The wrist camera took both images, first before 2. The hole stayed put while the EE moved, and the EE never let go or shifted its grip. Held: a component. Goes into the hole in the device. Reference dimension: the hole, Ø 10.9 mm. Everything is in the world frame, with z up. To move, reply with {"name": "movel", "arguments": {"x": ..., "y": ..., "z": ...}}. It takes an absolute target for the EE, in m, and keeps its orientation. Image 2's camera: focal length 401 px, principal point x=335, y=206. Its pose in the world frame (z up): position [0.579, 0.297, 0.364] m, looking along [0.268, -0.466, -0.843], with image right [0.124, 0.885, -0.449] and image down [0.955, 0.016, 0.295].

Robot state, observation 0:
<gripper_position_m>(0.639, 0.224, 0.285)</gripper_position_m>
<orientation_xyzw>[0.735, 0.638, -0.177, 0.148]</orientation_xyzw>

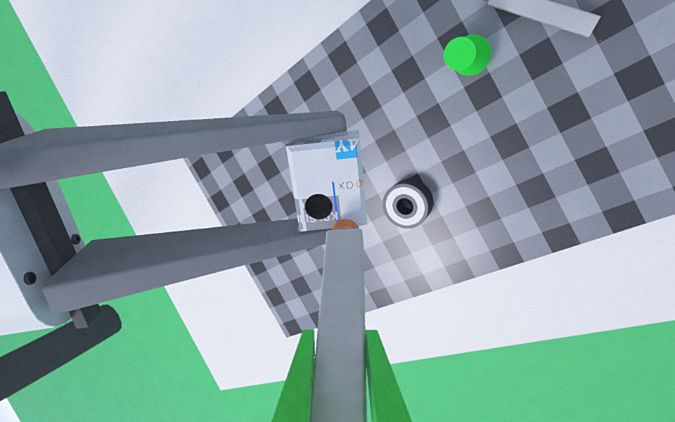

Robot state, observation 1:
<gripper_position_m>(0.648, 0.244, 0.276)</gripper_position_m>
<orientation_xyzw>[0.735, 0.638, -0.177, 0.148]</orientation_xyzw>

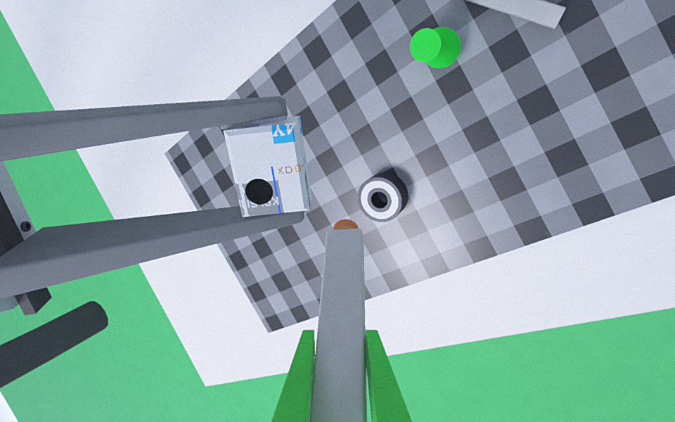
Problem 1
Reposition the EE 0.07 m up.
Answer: {"name": "movel", "arguments": {"x": 0.648, "y": 0.244, "z": 0.346}}

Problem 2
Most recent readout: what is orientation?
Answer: [0.735, 0.638, -0.177, 0.148]
